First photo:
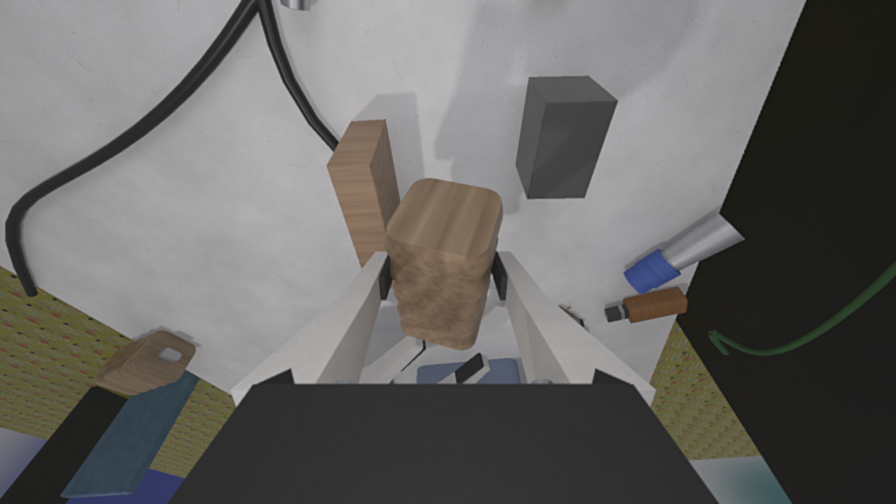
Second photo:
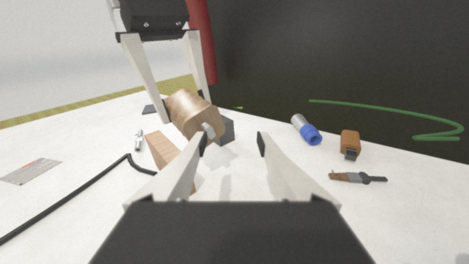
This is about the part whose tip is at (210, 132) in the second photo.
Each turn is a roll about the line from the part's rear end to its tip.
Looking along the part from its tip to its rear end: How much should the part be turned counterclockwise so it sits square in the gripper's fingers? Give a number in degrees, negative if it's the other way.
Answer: -17
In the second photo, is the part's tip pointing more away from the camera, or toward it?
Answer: Toward
